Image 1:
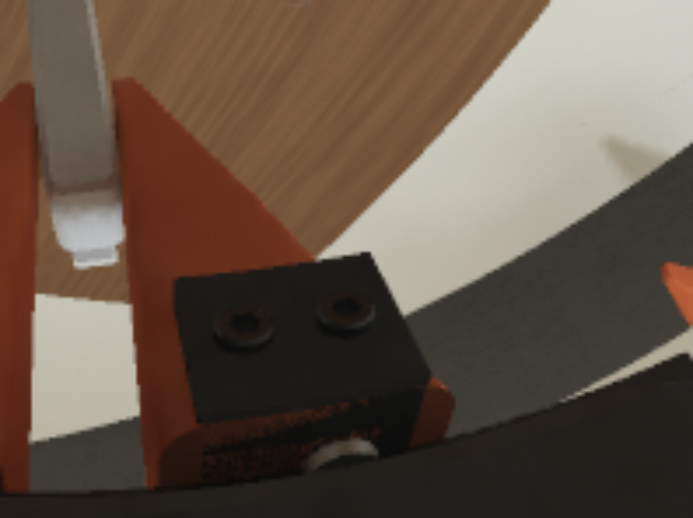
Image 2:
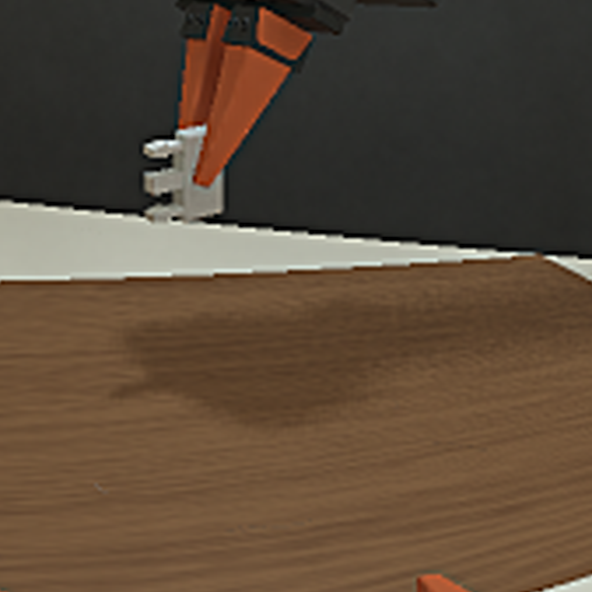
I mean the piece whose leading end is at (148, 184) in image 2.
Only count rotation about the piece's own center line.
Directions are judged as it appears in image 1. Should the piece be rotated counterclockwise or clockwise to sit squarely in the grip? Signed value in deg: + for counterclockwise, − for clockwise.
-5
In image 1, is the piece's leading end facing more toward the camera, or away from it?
away
